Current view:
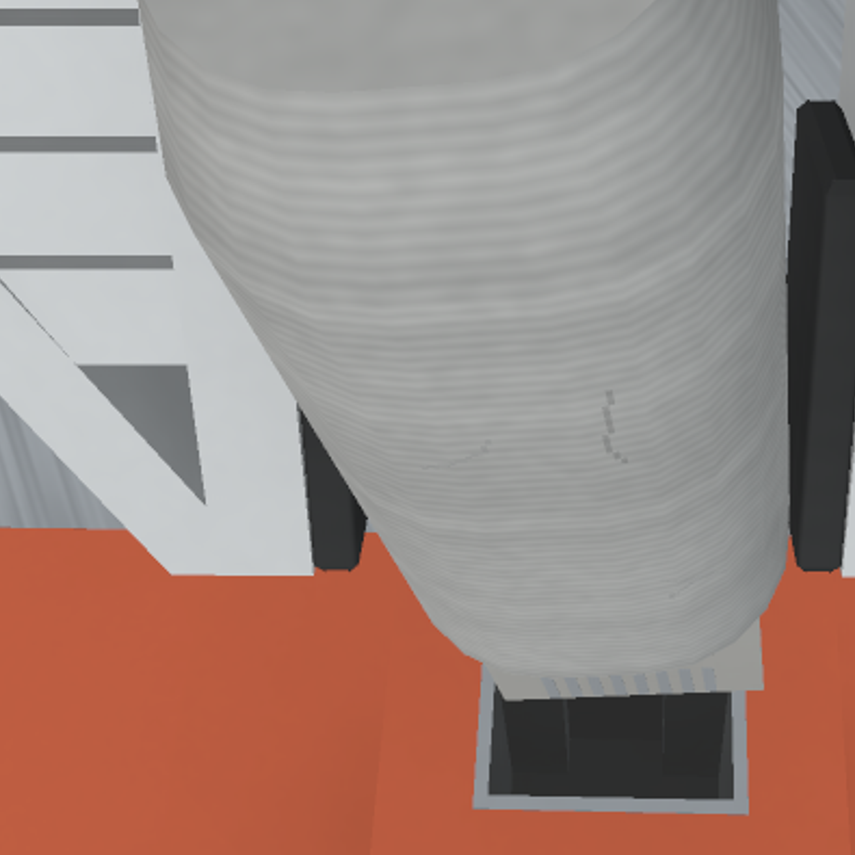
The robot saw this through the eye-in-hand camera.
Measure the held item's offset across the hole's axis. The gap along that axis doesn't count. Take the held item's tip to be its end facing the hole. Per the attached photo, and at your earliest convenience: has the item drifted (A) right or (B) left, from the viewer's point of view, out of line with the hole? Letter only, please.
A

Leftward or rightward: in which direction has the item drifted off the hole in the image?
Rightward

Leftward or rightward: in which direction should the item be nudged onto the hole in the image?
Leftward

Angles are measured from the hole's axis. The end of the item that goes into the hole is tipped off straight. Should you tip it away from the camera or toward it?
toward

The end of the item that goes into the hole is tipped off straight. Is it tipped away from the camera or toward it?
away

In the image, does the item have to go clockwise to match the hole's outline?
Yes.

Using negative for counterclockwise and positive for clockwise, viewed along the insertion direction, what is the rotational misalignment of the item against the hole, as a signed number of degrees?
-2°

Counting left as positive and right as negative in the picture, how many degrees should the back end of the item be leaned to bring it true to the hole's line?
-5°

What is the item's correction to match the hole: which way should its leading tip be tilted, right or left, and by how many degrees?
Left, 5 degrees

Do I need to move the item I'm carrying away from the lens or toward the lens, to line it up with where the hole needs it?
I need to move it toward the lens.

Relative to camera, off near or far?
Far

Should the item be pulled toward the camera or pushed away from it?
pulled
